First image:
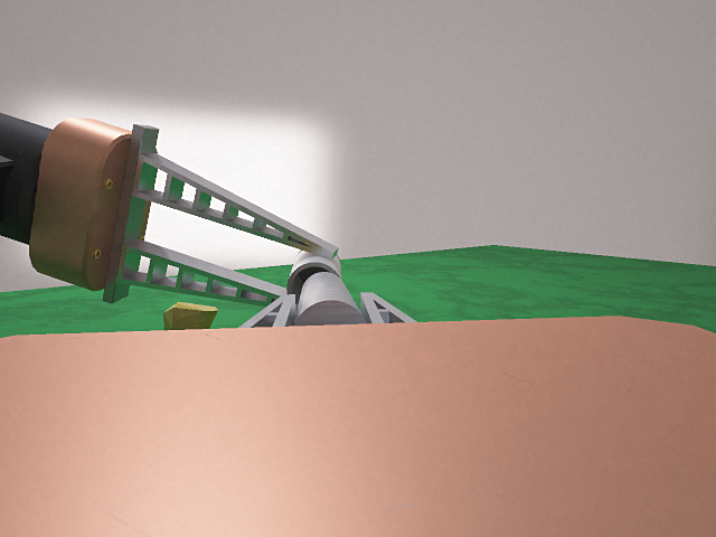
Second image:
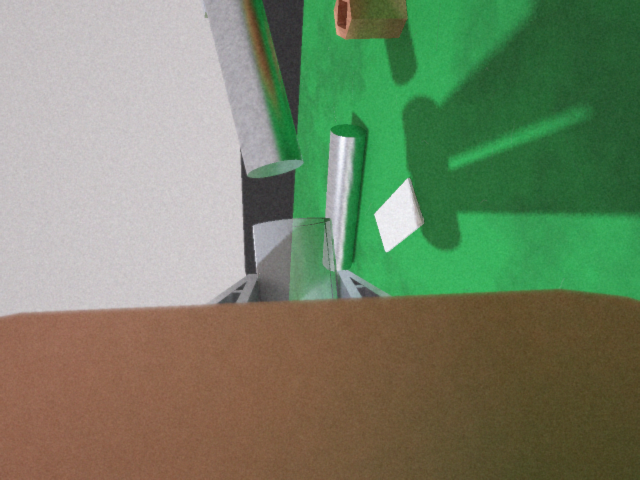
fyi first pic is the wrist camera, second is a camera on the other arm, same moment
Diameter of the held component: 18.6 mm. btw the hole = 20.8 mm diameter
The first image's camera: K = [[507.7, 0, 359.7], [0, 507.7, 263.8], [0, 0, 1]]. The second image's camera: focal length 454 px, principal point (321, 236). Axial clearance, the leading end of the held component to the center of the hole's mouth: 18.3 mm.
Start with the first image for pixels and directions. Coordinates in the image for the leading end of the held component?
(324, 294)
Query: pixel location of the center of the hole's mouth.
(314, 289)
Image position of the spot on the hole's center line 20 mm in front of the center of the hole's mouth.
(313, 302)
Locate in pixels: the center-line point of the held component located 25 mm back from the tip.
(325, 303)
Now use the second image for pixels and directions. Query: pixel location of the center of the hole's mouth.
(292, 223)
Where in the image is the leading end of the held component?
(275, 169)
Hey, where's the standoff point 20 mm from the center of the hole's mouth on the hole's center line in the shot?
(286, 160)
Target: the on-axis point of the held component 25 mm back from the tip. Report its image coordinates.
(256, 95)
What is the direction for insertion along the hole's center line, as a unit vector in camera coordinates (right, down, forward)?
[0.10, 0.99, -0.07]
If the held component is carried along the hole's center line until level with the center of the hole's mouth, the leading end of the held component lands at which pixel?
(280, 225)
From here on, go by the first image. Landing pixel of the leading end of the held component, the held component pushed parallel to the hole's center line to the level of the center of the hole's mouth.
(324, 283)
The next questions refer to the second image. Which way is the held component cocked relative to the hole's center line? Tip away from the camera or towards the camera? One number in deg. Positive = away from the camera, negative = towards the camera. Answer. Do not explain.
0
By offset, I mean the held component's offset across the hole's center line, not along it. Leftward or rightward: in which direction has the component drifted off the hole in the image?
Leftward
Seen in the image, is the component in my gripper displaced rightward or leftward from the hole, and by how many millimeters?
Leftward, 3.8 mm
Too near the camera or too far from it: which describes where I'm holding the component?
Too far from it.
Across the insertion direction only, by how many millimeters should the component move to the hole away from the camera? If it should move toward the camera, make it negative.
-3.5 mm
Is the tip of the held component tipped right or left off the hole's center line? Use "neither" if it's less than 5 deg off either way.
Right
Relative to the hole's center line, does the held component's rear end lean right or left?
Left
